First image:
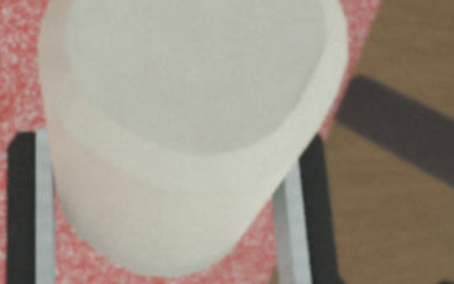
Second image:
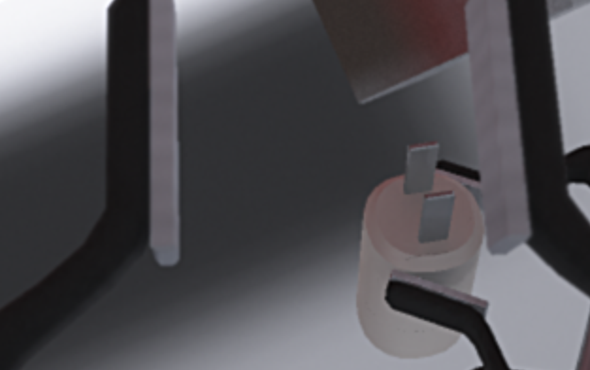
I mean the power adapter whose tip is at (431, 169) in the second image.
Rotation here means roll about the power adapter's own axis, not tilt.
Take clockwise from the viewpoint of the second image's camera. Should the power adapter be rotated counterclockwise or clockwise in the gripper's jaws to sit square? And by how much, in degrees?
clockwise, 32°

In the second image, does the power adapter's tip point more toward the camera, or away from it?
toward

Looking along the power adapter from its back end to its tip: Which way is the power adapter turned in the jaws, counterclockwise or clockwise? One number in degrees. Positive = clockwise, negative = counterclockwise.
+32

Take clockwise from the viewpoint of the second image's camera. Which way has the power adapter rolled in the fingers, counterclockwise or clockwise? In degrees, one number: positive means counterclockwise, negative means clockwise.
+32
